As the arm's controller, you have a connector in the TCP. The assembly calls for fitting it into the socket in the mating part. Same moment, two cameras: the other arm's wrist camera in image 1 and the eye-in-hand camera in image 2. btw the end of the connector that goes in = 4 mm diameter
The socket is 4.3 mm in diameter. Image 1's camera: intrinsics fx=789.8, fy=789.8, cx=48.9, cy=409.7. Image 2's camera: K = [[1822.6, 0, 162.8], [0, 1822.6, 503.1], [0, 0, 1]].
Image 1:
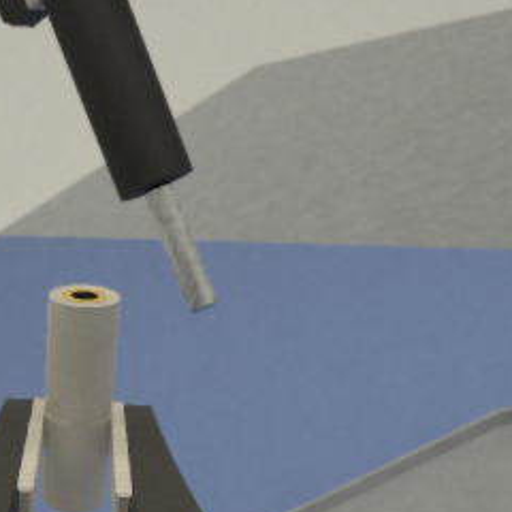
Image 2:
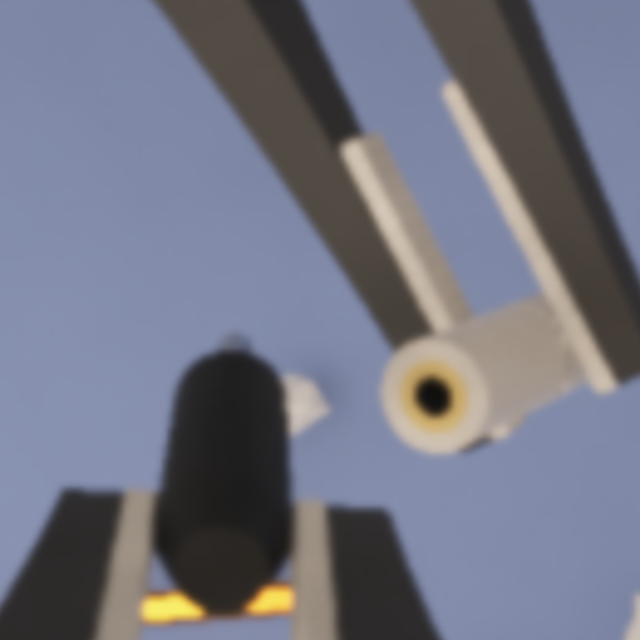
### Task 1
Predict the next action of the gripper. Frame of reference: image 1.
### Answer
Swing the connector's back end 27° right and 18° to the near side, pivoting on its tip. Shift the connector 17.5 mm left and 11.2 mm to the far side. Then guide it straight in.
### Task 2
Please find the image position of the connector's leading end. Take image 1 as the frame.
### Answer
(205, 309)
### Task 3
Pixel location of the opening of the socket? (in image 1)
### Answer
(84, 295)
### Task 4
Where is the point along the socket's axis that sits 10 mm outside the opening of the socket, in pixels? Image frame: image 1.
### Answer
(88, 230)
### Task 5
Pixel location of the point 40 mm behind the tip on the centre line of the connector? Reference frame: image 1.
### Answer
(95, 28)
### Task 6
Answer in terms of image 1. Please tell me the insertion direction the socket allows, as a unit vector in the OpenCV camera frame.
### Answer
[-0.03, 0.90, 0.44]
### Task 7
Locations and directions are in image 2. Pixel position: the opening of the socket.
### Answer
(433, 396)
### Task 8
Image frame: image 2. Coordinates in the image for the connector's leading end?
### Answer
(234, 350)
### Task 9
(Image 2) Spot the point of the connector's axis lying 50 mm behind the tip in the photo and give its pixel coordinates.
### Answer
(223, 533)
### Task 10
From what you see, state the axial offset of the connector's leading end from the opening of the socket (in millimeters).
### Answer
2.9 mm
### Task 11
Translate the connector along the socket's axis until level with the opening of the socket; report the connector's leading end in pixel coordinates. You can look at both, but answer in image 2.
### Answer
(249, 345)
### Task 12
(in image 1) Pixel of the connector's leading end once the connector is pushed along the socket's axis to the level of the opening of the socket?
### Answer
(202, 329)
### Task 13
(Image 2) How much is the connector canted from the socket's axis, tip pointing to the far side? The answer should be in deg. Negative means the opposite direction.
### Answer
28
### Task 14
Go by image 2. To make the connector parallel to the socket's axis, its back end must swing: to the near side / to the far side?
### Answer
Far side
